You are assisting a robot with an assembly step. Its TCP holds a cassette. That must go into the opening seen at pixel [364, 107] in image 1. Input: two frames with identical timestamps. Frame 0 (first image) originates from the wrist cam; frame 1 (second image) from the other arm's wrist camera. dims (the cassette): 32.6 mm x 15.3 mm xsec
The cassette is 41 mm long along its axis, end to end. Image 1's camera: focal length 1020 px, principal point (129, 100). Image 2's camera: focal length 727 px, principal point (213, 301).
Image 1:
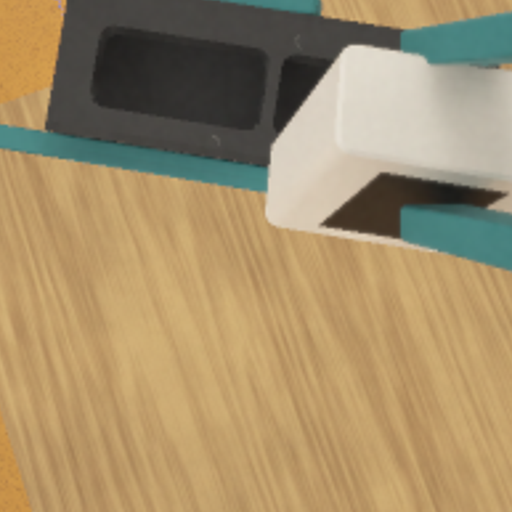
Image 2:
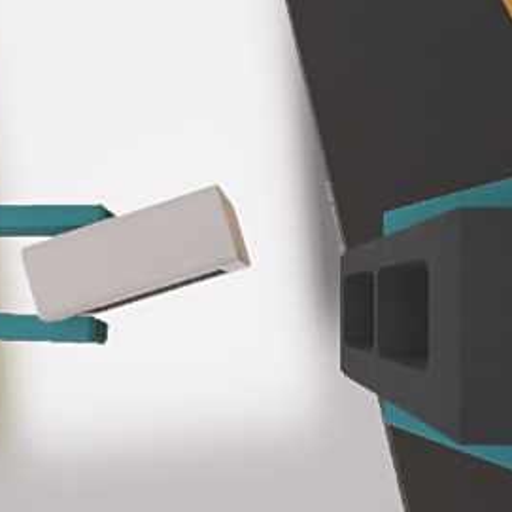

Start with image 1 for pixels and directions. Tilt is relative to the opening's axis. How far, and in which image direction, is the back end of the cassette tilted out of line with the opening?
9° to the right

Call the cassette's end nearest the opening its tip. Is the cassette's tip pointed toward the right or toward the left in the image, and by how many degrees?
Toward the left, 9°

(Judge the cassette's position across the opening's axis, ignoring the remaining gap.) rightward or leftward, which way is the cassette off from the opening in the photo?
leftward

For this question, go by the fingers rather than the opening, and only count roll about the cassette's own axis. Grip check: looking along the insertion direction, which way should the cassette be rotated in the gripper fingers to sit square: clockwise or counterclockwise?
Counterclockwise

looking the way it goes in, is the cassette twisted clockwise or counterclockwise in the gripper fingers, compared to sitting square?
clockwise

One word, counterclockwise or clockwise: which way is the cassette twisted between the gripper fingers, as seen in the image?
clockwise

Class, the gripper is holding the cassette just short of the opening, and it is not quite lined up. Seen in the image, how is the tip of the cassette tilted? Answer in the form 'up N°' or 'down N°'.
down 16°

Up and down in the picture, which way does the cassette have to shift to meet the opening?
Up

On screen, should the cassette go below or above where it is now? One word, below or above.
above

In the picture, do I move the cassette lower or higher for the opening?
Move it higher in the picture.
